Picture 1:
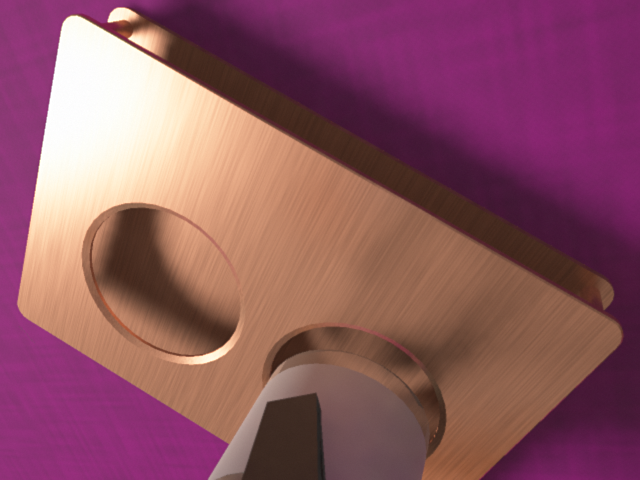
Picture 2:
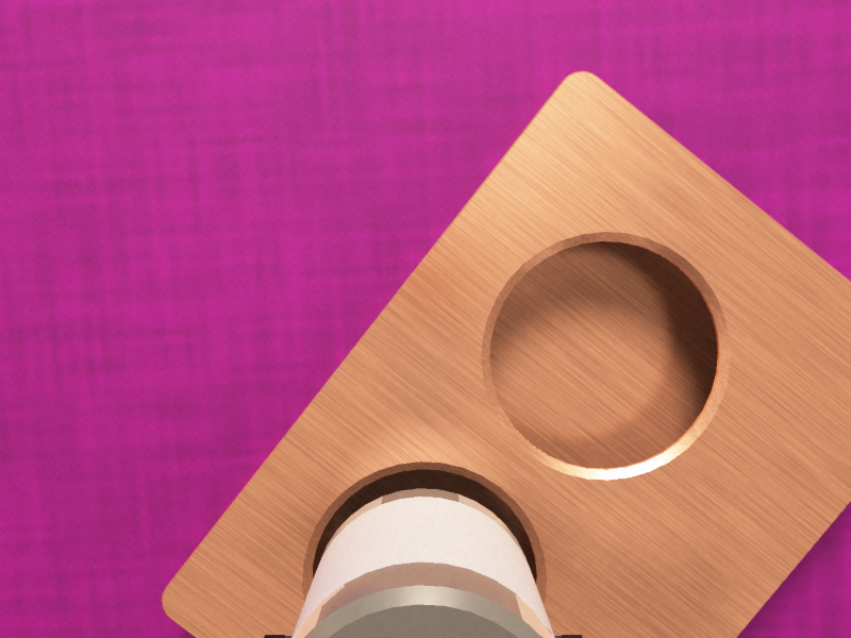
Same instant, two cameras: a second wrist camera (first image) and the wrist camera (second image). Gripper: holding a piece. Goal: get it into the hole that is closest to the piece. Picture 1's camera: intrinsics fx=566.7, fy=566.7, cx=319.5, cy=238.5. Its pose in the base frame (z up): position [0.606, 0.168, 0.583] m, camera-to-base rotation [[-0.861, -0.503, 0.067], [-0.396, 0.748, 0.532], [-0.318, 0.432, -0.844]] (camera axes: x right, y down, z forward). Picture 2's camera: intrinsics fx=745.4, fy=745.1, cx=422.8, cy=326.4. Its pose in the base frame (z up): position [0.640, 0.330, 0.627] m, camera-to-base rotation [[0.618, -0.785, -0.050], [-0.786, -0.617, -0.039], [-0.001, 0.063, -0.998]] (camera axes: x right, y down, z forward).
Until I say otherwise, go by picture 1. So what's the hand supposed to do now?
It's lined up and straight, so push it straight in.
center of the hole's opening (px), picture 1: (349, 402)
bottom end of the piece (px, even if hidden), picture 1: (346, 414)
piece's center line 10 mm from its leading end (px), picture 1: (336, 440)
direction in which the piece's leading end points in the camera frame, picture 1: [0.32, -0.43, 0.84]
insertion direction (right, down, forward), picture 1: [0.32, -0.43, 0.84]
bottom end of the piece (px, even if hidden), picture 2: (423, 591)
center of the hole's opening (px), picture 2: (424, 582)
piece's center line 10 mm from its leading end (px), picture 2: (423, 612)
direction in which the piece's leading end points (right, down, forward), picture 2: [0.00, -0.07, 1.00]
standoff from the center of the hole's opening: 0.45 cm
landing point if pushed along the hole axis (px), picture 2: (423, 583)
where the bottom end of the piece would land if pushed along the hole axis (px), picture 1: (350, 403)
